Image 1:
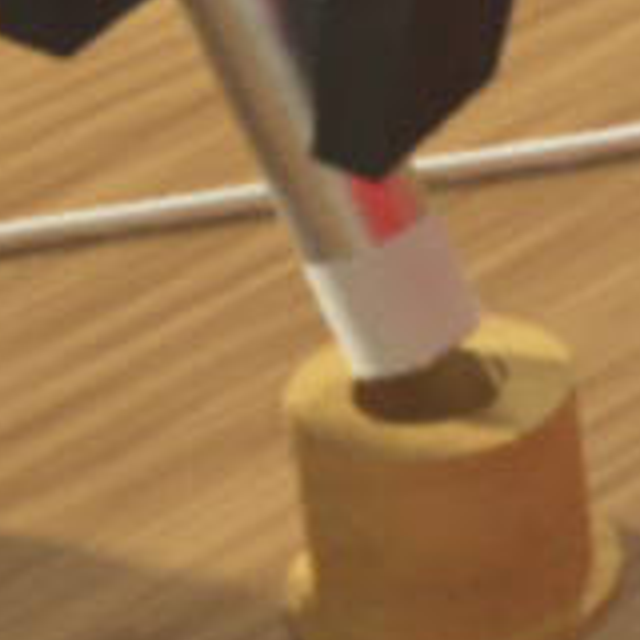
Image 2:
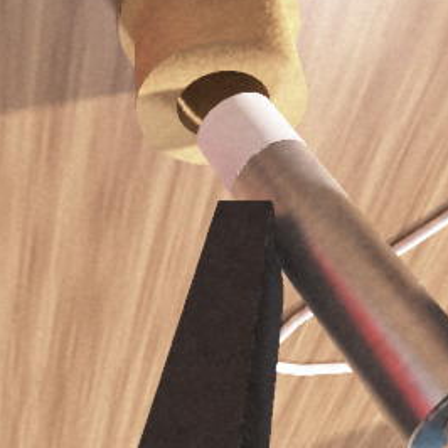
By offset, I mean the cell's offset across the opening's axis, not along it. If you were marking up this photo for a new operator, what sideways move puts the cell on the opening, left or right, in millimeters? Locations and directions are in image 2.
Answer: Left, 0.9 mm
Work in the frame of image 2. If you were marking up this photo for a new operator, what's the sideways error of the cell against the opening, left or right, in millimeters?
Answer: Right, 0.9 mm
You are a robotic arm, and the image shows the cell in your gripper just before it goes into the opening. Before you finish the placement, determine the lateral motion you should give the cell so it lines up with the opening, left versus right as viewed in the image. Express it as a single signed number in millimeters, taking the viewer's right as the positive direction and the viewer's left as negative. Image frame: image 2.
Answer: -0.9 mm
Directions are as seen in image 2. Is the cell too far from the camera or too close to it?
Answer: Too far from the camera, by 1.0 mm.
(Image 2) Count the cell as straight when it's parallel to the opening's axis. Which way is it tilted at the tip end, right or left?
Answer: left
